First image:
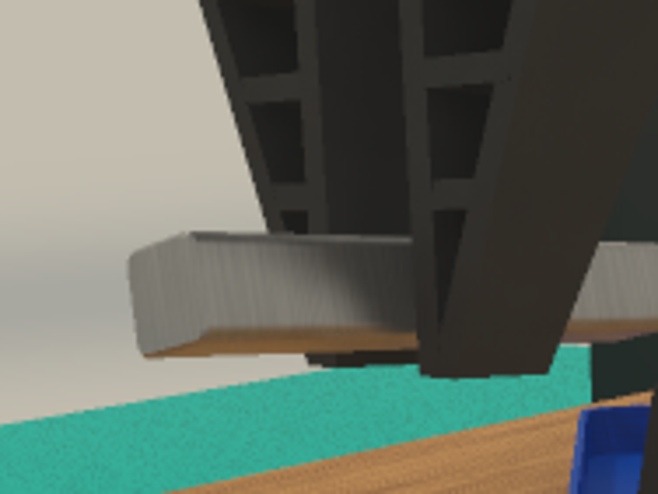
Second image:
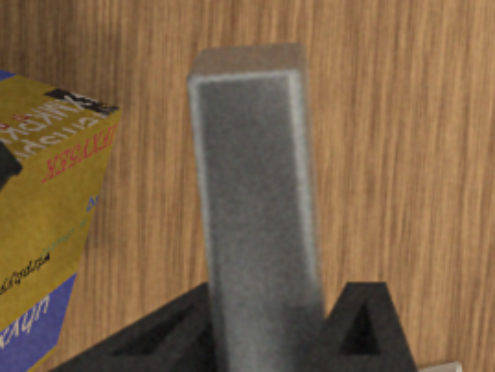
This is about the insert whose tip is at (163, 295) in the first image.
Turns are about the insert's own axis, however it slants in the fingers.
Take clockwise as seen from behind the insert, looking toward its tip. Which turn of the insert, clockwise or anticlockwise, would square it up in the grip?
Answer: Anticlockwise
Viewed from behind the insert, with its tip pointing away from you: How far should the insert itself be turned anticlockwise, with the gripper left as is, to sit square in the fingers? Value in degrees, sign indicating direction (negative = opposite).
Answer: +14
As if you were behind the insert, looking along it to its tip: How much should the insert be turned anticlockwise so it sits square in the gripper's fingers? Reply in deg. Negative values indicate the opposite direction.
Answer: +14
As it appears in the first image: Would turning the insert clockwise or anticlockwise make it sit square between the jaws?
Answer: Clockwise
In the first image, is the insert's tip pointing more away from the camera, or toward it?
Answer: Toward
